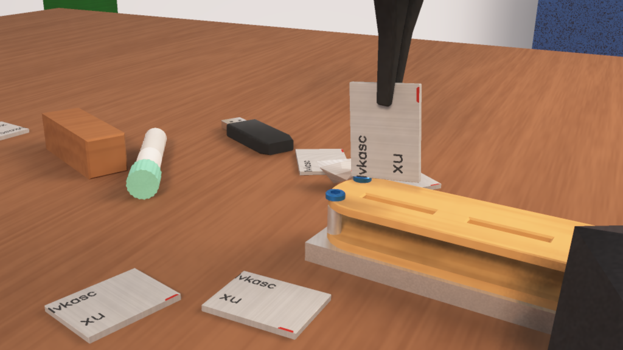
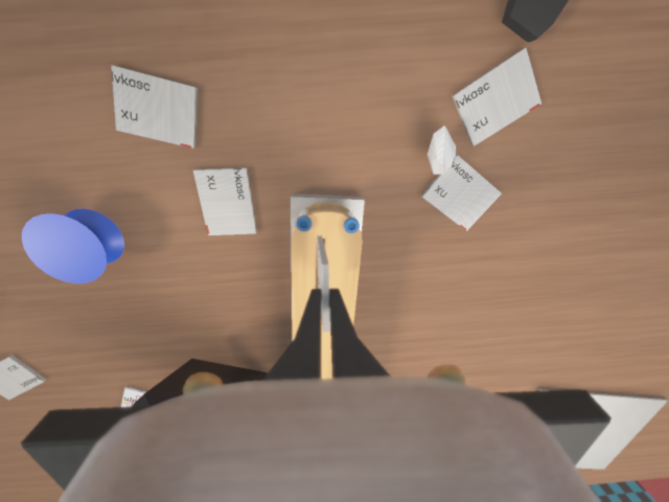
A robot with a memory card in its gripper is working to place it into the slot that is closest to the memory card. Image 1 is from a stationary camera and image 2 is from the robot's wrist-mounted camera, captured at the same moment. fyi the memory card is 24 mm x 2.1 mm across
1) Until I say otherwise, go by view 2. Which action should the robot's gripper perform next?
Swing the memory card's rear end 3.5° to the left and 5.5° away from the viewer, pivoting on its leading end. Turn it 3.2° clockwise, as seen from its rear end. Shift the memory card 5.0 mm away from the viewer. Then guide it straight in.
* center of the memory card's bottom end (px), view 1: [385, 178]
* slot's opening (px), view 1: [397, 203]
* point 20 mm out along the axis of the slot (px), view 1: [401, 146]
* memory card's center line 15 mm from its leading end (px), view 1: [385, 134]
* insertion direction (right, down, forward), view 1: [-0.02, 0.94, 0.35]
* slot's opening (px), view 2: [320, 265]
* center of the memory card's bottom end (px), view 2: [320, 262]
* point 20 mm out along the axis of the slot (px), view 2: [319, 288]
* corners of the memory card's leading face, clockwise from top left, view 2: [316, 235], [321, 235], [323, 288], [318, 288]
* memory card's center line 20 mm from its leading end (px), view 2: [323, 283]
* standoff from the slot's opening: 7.7 mm
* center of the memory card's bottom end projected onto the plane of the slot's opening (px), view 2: [320, 255]
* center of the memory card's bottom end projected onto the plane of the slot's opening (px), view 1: [384, 200]
